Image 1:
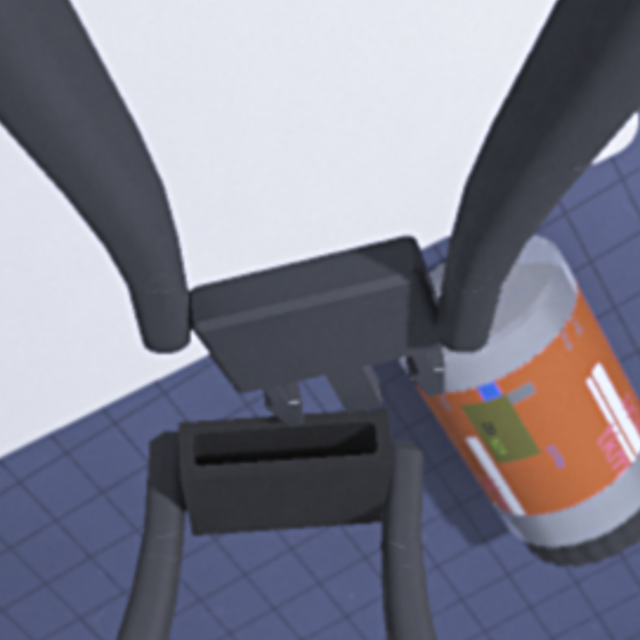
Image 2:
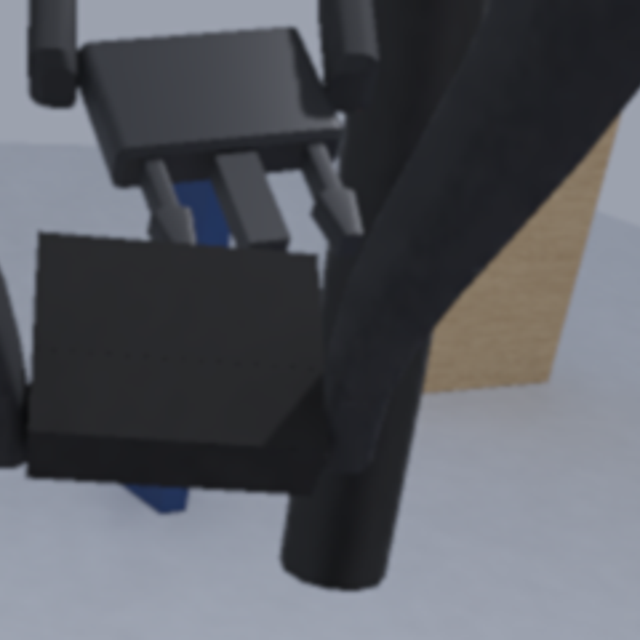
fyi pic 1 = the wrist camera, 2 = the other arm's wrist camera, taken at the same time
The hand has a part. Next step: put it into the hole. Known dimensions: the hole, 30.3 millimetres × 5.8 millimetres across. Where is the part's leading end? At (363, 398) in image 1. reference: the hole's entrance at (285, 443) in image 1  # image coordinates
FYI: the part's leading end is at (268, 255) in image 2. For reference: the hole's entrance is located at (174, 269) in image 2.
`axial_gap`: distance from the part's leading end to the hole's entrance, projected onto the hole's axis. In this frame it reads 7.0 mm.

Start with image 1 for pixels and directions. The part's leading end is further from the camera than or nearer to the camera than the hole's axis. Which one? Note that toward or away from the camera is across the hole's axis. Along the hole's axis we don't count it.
further
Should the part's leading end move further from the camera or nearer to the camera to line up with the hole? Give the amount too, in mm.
5.9 mm nearer
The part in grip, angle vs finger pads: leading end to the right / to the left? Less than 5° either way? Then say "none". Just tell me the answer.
right
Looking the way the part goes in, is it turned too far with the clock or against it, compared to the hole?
Against it
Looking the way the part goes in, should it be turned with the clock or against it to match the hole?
With it
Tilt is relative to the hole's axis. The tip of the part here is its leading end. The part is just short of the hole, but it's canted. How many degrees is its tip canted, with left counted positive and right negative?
-16.0°
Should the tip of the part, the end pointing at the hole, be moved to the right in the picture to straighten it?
No
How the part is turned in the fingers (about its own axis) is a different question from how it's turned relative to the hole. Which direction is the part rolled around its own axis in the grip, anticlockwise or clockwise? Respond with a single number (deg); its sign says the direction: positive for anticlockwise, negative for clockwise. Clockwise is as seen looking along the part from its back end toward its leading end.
6.3
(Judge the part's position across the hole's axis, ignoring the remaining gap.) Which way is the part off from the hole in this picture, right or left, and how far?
Right, 12.2 mm
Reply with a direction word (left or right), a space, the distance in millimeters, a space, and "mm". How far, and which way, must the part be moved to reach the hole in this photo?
left 12.2 mm
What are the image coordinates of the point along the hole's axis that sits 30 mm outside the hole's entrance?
(285, 364)
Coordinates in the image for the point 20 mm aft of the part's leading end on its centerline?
(333, 342)
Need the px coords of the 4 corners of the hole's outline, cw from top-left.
(191, 433), (375, 421), (378, 454), (193, 466)
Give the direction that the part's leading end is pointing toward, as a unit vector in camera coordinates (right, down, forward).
[0.26, 0.32, 0.91]
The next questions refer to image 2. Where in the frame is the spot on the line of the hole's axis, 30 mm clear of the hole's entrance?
(174, 92)
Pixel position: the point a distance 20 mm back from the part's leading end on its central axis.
(224, 144)
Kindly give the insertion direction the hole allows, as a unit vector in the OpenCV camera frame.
[0.01, 0.90, -0.43]
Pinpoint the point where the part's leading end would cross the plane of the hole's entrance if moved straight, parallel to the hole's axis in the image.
(270, 298)
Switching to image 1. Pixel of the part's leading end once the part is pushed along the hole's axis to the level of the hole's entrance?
(361, 415)
